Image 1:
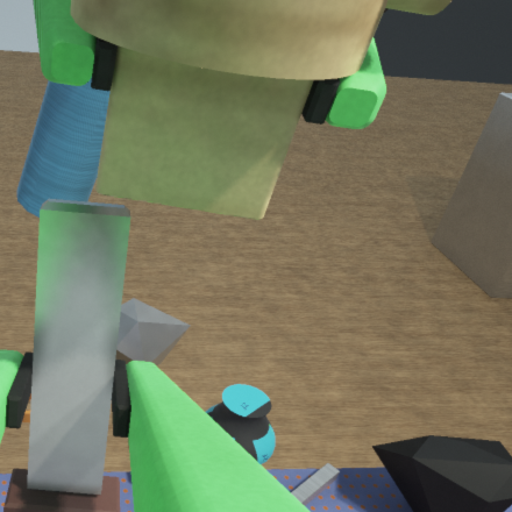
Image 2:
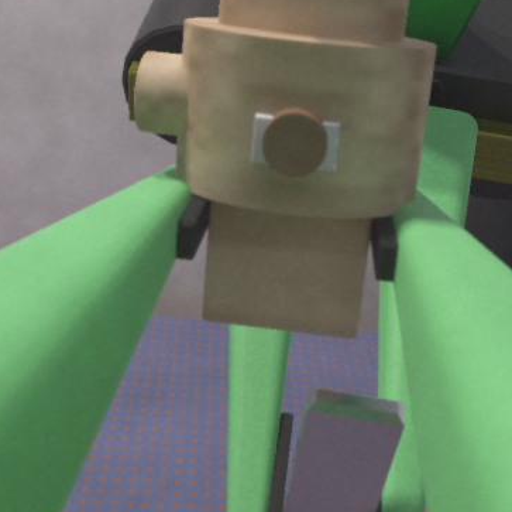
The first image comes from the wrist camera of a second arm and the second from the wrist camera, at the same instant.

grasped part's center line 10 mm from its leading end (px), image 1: [196, 110]
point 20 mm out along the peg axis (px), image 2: [387, 292]
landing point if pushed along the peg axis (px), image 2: [277, 337]
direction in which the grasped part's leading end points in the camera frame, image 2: [-0.10, 0.96, 0.25]
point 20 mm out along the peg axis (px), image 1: [97, 54]
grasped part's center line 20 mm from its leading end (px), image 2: [295, 176]

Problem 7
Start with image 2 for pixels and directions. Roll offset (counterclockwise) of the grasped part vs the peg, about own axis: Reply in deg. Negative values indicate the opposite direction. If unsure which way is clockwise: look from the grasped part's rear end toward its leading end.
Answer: -1.2
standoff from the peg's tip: 5 mm
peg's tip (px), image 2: [357, 401]
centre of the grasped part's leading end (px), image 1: [178, 185]

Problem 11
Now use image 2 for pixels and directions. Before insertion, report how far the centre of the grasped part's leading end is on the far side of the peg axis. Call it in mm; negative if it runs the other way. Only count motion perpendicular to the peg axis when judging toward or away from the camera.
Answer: 8

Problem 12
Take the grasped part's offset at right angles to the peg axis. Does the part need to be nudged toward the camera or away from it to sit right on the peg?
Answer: Toward it
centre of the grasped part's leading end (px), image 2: [282, 310]
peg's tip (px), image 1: [86, 203]

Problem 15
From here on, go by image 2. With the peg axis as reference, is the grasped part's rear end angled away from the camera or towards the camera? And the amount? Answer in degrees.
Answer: 17.3 degrees away

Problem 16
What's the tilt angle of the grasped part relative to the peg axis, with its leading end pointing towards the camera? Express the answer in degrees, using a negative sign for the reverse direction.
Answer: 17.3
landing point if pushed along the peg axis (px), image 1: [172, 225]

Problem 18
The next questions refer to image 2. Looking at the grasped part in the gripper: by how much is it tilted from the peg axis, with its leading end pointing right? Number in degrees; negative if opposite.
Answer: 5.7

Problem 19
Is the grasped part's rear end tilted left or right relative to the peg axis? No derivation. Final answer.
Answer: left
